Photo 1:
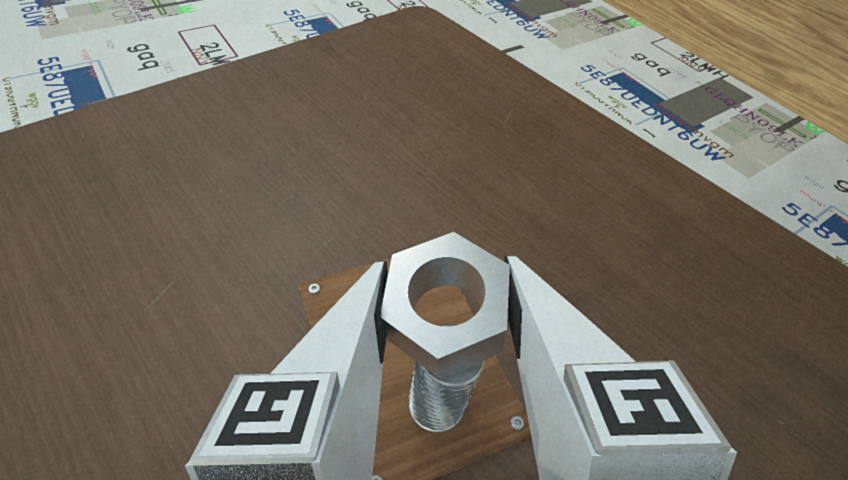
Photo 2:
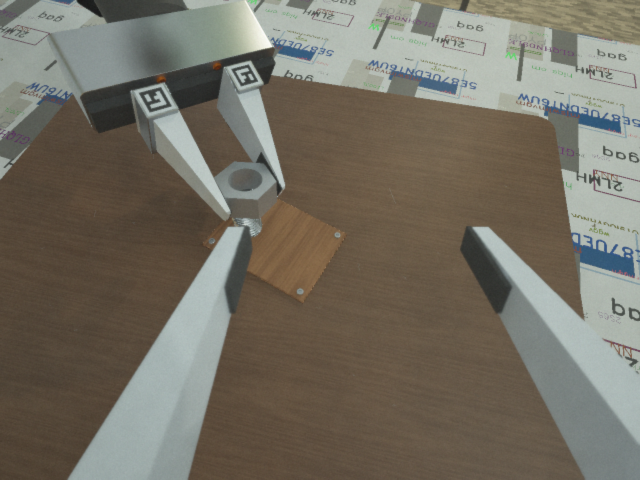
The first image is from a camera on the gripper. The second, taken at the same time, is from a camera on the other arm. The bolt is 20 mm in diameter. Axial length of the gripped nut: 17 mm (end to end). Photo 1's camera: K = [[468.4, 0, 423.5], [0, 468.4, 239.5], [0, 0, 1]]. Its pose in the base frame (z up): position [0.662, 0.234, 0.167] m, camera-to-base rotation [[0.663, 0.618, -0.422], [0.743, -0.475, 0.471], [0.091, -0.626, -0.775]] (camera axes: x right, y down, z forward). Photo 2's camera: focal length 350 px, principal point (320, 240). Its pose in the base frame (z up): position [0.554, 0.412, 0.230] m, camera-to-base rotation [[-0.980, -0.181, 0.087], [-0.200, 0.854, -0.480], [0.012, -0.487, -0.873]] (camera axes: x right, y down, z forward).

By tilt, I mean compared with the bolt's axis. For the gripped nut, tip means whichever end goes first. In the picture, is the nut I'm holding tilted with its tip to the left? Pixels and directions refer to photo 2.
Yes
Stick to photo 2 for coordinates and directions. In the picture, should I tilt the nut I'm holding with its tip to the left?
No
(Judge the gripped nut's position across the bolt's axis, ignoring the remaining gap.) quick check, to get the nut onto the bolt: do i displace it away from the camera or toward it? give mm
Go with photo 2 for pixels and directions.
away from the camera, 8.9 mm
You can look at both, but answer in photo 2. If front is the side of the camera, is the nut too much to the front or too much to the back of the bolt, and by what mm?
Too much to the front, 8.9 mm.
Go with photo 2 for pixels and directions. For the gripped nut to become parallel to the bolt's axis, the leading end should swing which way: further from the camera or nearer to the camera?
further
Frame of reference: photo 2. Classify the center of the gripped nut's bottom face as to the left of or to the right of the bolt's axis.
right
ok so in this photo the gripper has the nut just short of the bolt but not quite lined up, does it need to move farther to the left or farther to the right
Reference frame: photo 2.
farther to the left
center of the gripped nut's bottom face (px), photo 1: (447, 316)
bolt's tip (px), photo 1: (452, 352)
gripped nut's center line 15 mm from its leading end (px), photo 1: (446, 293)
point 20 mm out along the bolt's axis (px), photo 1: (462, 318)
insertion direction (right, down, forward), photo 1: [-0.09, 0.63, 0.77]
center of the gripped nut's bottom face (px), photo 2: (247, 200)
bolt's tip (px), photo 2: (239, 194)
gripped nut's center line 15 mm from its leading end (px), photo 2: (245, 182)
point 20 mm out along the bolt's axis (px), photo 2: (232, 174)
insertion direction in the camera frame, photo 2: [-0.01, 0.49, 0.87]
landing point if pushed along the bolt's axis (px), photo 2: (248, 203)
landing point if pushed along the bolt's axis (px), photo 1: (446, 322)
